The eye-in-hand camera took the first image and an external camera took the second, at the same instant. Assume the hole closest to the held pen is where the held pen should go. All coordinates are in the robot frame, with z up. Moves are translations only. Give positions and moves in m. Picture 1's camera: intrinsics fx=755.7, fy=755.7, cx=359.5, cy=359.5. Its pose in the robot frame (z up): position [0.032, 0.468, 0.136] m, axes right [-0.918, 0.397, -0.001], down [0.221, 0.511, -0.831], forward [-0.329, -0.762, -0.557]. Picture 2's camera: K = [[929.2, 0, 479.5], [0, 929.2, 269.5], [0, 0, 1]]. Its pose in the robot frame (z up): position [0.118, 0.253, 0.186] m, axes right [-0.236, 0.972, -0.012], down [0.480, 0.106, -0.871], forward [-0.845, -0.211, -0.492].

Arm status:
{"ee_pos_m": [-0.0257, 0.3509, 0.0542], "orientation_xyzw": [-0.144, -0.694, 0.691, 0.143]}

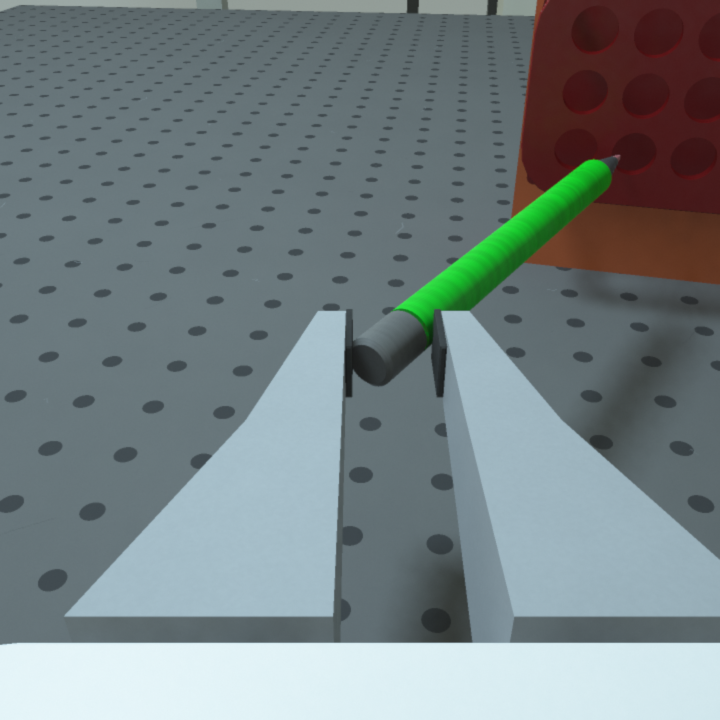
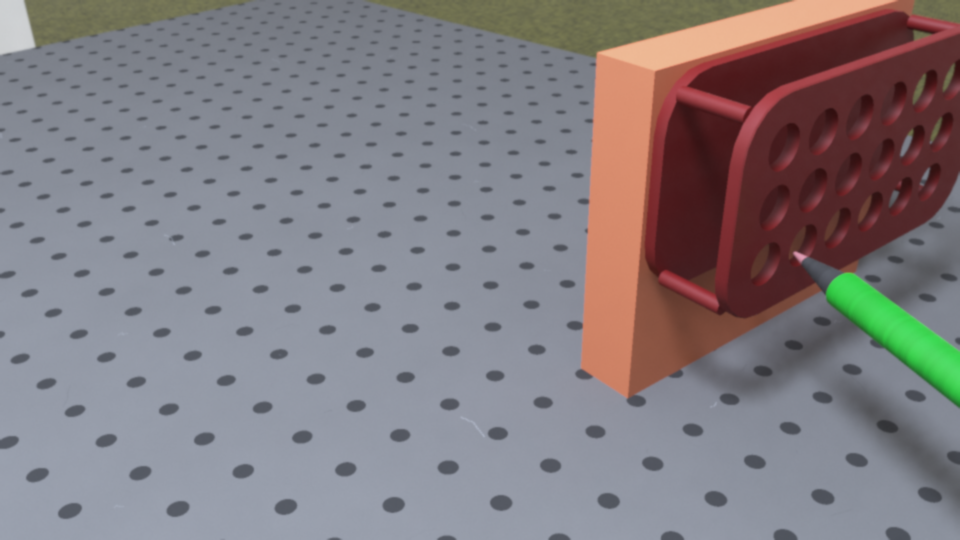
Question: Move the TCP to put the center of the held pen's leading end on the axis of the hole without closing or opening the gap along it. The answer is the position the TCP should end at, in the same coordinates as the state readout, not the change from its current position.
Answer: [-0.0291, 0.3536, 0.0552]
